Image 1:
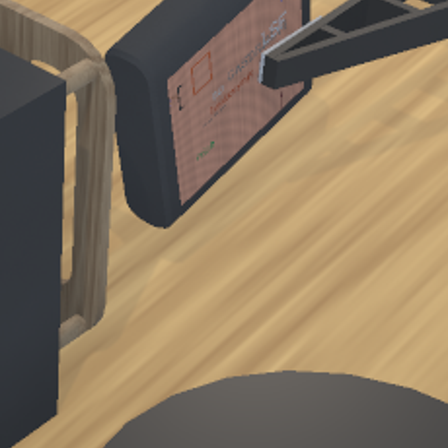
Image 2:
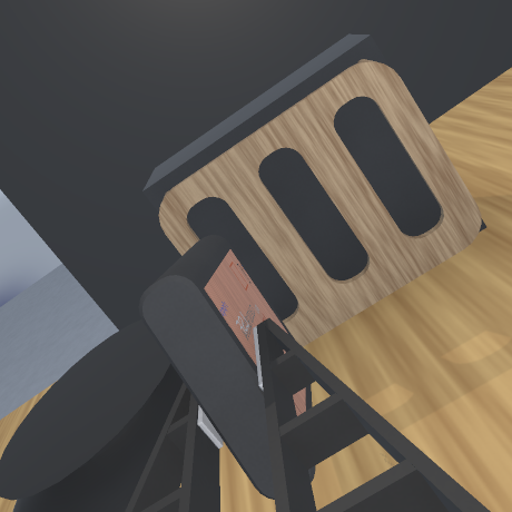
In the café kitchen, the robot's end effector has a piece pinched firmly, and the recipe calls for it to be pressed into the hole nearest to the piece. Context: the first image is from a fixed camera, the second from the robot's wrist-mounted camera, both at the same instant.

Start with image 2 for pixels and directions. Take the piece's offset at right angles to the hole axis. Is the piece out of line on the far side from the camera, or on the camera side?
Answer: On the far side from the camera, 5.3 mm.

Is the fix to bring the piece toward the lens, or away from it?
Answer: Toward the lens, 5.3 mm.

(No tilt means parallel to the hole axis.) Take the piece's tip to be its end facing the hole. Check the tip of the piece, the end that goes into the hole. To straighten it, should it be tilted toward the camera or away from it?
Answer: Toward the camera

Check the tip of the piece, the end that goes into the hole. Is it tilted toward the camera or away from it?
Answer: Away from it

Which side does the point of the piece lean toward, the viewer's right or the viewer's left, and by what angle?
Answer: The viewer's right, 6°

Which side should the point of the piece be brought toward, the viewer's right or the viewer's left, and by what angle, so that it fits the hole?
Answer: The viewer's left, 6°
